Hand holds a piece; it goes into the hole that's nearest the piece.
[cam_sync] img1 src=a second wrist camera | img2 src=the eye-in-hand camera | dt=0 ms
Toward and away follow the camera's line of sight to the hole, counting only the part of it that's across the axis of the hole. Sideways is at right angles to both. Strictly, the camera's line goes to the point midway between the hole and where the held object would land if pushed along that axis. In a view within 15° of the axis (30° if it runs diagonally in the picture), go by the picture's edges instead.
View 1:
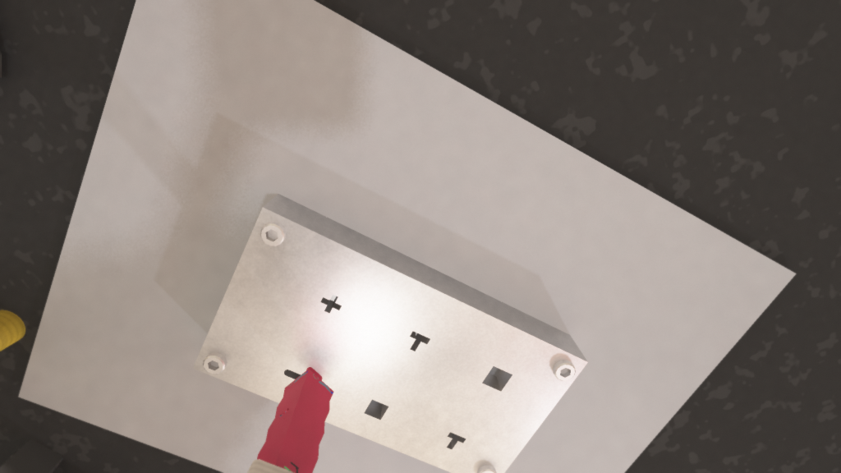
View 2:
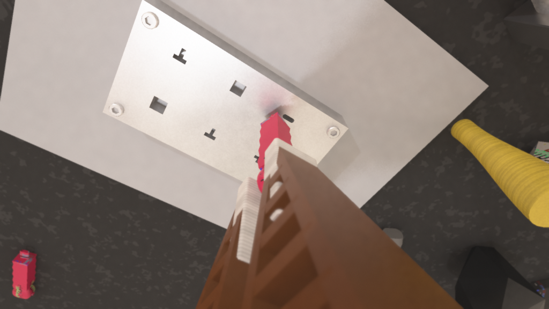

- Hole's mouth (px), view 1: [294, 375]
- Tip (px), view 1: [314, 373]
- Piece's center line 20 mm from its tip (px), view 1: [299, 420]
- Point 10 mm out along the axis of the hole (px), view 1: [285, 397]
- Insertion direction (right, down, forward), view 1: [-0.01, -0.32, 0.95]
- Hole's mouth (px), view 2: [288, 118]
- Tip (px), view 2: [275, 119]
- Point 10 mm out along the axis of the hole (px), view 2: [289, 127]
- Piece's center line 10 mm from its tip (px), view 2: [275, 128]
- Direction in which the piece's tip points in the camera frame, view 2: [0.01, -0.52, 0.85]
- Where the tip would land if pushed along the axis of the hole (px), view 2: [275, 119]
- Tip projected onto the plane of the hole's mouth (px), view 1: [314, 373]
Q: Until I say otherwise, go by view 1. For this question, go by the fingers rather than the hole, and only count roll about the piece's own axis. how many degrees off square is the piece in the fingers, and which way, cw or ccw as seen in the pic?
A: 21° cw
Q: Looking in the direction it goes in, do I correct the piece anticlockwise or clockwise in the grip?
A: anticlockwise
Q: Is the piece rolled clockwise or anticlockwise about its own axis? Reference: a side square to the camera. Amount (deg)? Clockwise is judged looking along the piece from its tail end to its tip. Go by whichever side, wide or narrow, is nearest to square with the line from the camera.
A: 30° clockwise
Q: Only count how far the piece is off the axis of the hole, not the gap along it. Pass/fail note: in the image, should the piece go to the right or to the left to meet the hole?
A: To the left
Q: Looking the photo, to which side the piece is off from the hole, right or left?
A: Right
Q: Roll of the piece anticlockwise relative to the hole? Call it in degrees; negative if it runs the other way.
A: -21
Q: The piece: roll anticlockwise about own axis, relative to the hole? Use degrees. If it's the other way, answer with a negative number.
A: -21
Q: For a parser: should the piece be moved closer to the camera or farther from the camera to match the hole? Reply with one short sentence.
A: It should be moved farther from the camera.
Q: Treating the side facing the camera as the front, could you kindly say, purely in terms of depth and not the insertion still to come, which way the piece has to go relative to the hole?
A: Toward the back
